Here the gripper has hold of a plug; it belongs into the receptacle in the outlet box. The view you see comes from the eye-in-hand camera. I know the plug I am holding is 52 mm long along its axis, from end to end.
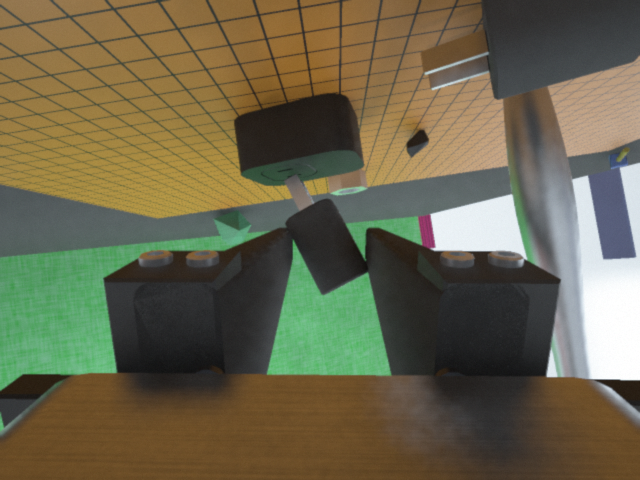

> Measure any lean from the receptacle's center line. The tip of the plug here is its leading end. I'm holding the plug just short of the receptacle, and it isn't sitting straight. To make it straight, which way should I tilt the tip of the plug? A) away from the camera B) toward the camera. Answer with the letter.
B
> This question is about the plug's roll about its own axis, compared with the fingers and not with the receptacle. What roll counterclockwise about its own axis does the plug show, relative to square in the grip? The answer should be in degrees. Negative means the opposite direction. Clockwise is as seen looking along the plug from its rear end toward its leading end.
+9
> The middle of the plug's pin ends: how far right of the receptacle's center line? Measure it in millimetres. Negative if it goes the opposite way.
+1.1
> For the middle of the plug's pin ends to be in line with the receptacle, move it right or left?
Left
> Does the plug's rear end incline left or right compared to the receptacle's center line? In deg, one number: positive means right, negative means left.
+19
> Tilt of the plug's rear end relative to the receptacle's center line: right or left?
Right
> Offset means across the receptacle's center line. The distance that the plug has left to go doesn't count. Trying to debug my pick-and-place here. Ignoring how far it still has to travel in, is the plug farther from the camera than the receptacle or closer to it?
Farther
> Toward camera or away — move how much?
4.3 mm toward the camera.
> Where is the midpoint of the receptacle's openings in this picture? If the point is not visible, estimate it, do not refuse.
(289,173)
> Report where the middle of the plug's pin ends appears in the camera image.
(293,180)
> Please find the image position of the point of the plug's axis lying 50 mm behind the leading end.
(345,278)
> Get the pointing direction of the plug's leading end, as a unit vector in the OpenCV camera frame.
[-0.46, -0.88, 0.14]
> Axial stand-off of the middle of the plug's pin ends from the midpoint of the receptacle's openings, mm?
2.6 mm
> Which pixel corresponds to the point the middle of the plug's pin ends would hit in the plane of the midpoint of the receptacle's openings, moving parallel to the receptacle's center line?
(292,174)
